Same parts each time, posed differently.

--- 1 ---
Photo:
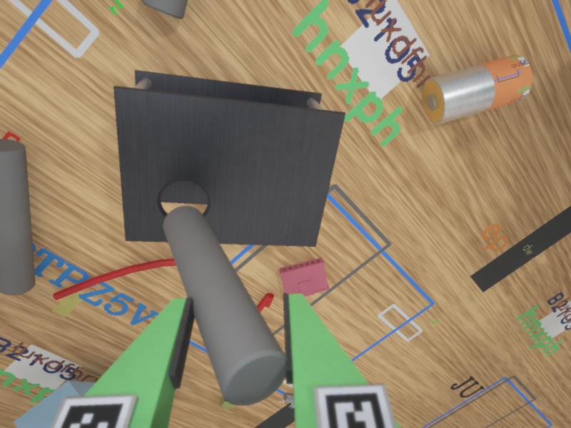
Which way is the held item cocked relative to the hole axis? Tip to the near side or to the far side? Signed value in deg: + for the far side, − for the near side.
+6

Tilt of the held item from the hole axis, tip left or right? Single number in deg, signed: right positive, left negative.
-15
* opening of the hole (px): [184, 202]

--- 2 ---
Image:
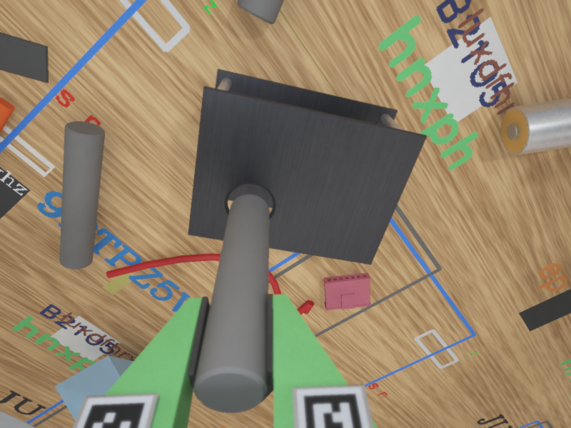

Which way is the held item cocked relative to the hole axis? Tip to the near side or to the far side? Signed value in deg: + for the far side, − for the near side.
0

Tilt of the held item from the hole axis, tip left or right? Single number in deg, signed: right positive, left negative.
0
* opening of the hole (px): [250, 205]

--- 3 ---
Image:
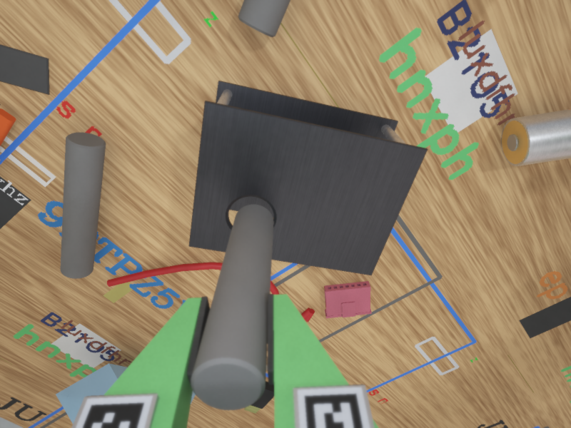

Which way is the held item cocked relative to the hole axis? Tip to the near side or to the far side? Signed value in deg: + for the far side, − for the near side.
+5

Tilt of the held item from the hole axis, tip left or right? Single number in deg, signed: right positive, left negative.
+2
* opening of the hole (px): [251, 217]

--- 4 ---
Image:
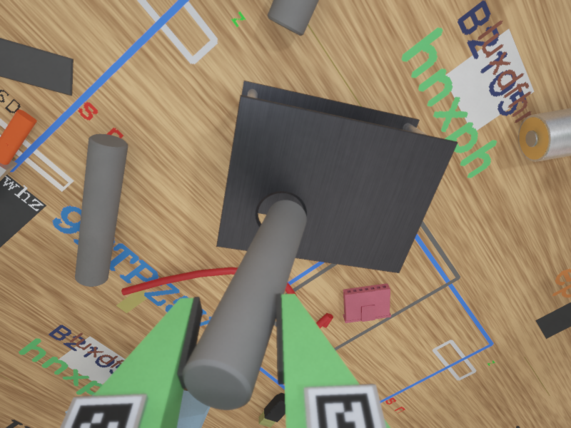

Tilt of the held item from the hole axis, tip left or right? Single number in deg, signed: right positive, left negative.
+16
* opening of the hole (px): [281, 214]

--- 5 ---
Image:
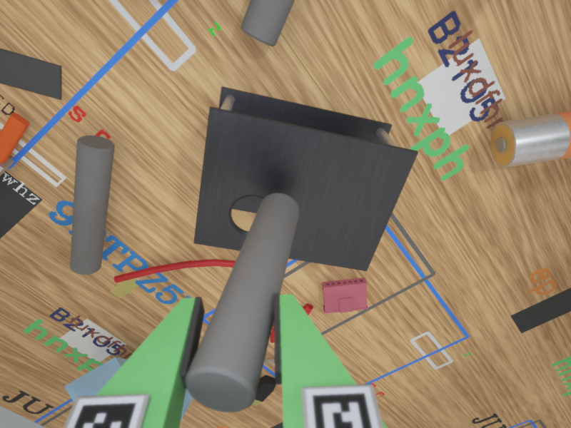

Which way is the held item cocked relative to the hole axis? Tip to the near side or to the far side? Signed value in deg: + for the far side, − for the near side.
-2

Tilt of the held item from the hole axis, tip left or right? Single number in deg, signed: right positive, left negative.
+11
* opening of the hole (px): [252, 216]

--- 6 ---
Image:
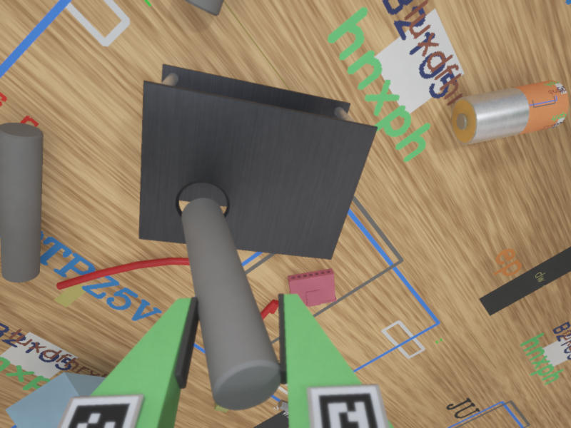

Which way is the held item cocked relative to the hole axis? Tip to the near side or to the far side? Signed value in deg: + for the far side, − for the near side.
+3

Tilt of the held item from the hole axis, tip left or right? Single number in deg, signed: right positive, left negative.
-11
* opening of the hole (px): [202, 204]

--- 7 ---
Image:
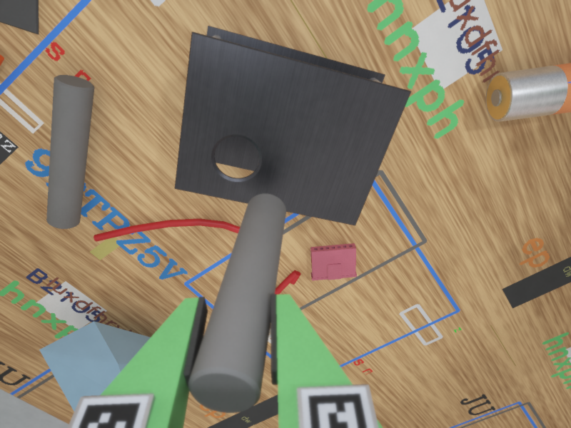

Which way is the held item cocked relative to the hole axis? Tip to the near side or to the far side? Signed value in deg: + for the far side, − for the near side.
-1

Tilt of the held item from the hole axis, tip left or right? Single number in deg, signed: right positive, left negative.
+6
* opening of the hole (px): [236, 159]

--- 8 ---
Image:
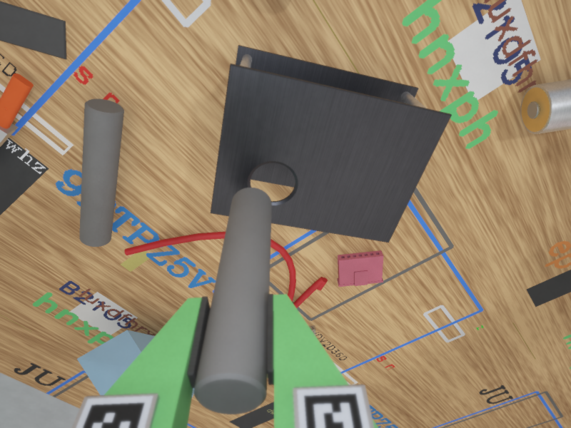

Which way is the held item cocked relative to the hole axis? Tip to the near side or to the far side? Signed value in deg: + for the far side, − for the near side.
0

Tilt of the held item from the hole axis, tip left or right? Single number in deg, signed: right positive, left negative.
+1
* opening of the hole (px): [272, 184]
